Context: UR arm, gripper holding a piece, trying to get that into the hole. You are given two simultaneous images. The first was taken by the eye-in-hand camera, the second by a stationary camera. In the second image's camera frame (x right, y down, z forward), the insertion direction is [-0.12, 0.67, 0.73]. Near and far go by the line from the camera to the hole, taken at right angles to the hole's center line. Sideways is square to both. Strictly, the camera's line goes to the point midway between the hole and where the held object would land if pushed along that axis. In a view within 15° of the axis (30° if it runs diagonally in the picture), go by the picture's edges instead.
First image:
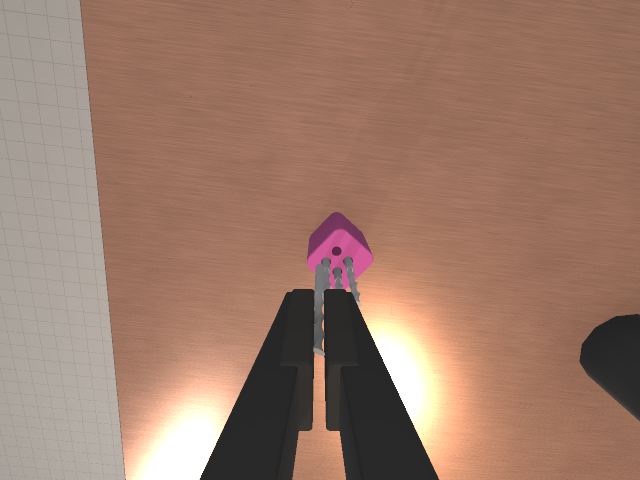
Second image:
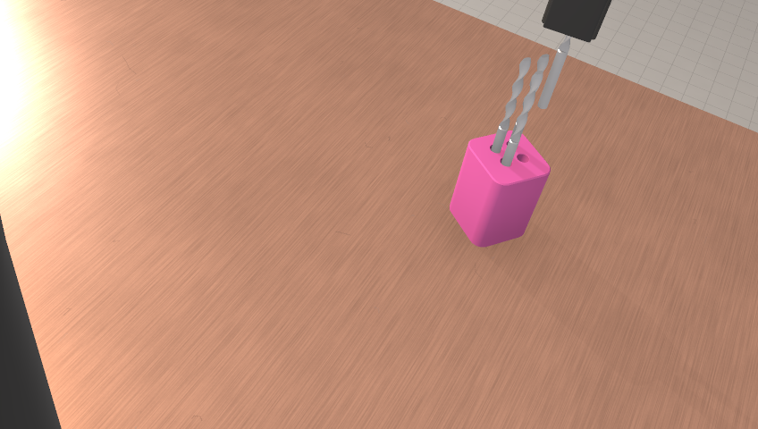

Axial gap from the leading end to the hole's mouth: 24.3 mm
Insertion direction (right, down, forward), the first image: [0.00, -0.30, 0.95]
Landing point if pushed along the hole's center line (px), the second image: (527, 145)
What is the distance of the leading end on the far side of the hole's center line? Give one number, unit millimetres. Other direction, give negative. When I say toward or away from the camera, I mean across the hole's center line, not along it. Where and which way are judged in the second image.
+10.3
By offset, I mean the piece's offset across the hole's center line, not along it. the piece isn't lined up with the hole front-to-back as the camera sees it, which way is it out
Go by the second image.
back, away from the camera
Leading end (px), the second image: (542, 106)
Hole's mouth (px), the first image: (336, 251)
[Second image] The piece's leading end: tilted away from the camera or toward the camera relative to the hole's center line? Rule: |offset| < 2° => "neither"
neither
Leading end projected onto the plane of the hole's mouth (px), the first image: (319, 252)
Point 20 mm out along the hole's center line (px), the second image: (535, 126)
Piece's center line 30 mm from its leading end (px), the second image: (562, 53)
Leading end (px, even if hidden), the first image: (319, 267)
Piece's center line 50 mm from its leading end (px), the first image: (319, 318)
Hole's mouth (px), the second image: (523, 157)
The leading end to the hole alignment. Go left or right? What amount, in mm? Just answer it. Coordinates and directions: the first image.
Right, 10.3 mm
